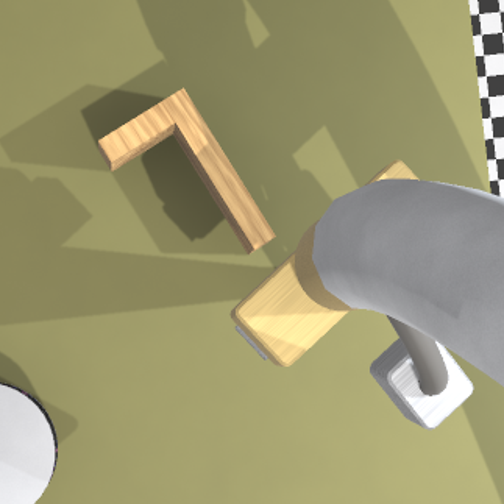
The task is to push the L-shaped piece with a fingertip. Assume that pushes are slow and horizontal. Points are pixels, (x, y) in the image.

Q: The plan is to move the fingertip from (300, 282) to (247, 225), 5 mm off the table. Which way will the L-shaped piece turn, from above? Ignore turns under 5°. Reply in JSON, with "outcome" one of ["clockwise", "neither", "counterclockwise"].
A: {"outcome": "neither"}
